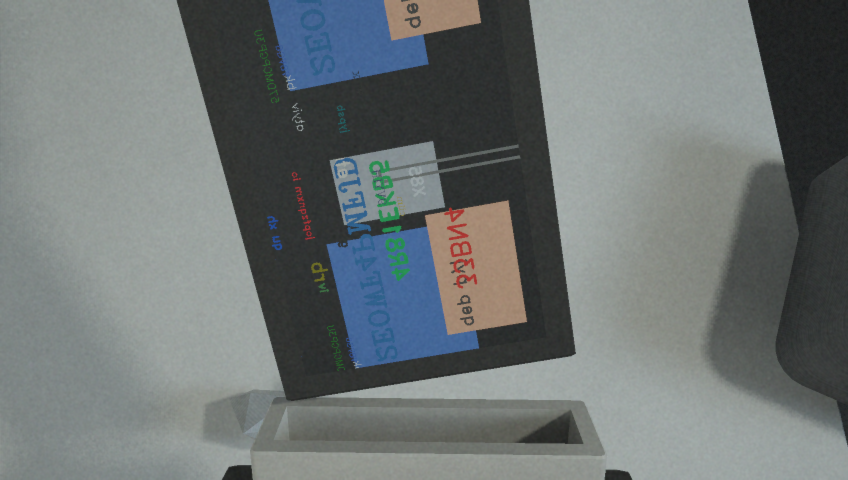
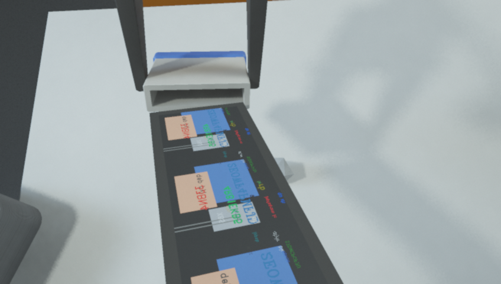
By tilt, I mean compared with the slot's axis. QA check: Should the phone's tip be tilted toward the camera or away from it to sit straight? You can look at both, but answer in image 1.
The tip should be tilted 3° away from the camera.

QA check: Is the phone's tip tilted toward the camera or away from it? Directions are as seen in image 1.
The tip is tilted 3° toward the camera.

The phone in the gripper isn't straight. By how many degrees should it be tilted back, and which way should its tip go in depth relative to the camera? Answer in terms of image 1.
3°, tip away from the camera

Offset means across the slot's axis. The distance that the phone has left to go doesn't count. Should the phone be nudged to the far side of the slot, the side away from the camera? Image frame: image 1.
No

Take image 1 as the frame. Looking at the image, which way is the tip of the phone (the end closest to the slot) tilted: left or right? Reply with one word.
right
